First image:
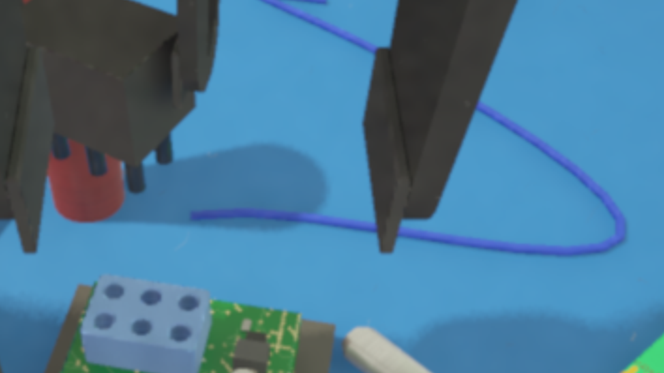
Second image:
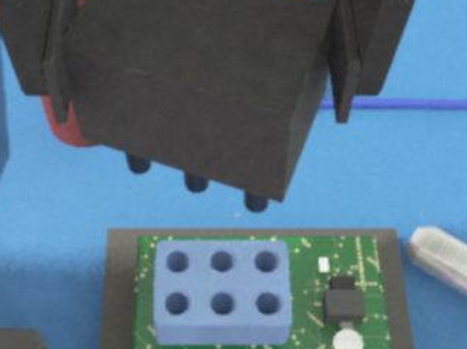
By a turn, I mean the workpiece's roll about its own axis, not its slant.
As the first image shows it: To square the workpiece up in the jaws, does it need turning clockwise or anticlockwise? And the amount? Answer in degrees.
anticlockwise, 22°

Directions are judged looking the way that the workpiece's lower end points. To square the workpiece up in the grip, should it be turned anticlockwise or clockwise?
anticlockwise

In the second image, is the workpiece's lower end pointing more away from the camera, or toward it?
away

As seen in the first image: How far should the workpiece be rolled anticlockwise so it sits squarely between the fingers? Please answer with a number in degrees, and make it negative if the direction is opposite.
22
